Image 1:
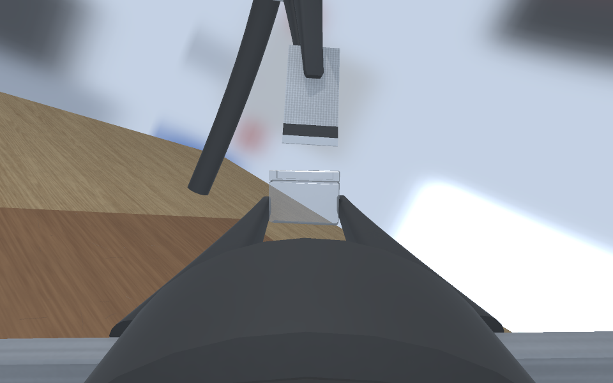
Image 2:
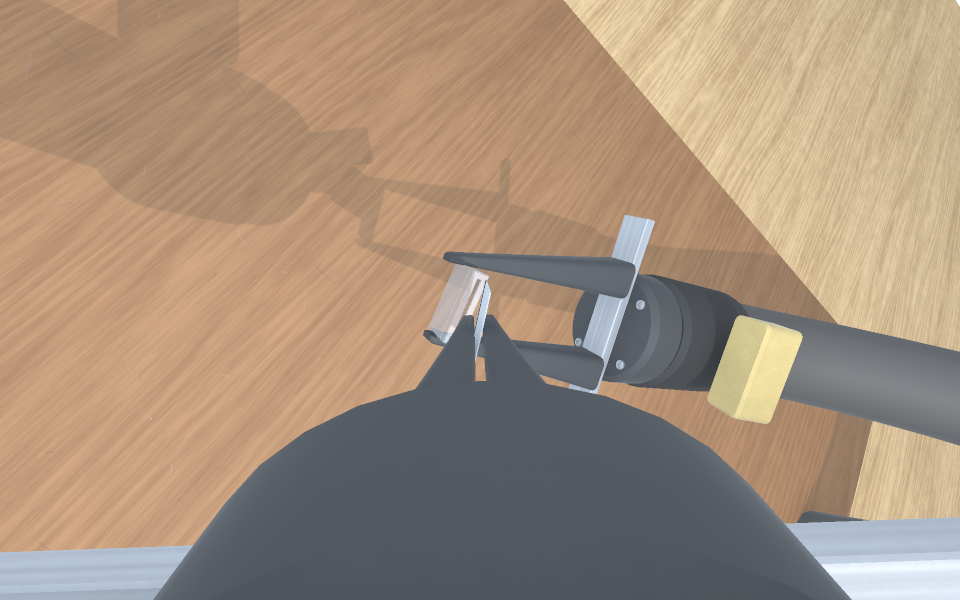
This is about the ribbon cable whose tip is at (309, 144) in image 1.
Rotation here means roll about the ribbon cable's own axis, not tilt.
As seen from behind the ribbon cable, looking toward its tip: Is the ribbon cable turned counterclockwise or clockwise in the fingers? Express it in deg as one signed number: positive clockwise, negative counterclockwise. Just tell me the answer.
15
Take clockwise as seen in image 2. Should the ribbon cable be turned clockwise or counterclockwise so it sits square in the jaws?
counterclockwise
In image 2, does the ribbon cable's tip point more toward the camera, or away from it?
away
